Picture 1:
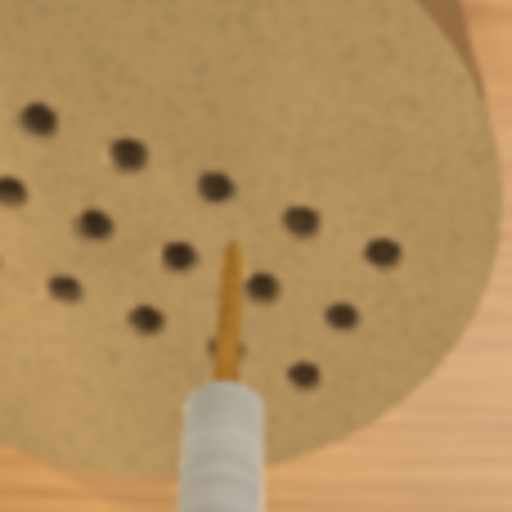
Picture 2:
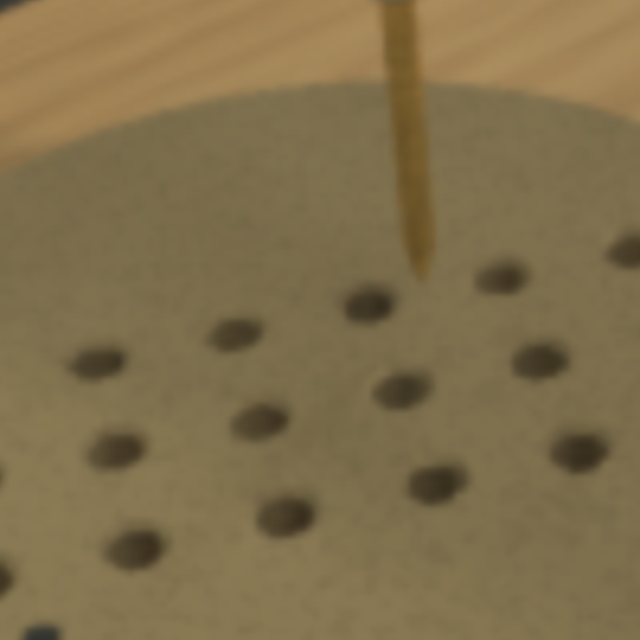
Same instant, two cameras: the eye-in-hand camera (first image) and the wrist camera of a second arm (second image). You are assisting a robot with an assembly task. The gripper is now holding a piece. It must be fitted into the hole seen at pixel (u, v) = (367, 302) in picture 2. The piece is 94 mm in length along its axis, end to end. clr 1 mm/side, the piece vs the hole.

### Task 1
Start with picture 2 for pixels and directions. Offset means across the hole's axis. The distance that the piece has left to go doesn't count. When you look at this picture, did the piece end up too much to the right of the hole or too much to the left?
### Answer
right
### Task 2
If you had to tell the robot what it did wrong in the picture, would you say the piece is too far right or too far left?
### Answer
I'd say it's too far right.
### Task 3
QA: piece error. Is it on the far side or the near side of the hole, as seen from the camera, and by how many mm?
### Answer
Near side, 3.2 mm
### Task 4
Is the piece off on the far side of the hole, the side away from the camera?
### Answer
No
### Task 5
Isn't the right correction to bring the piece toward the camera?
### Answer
No
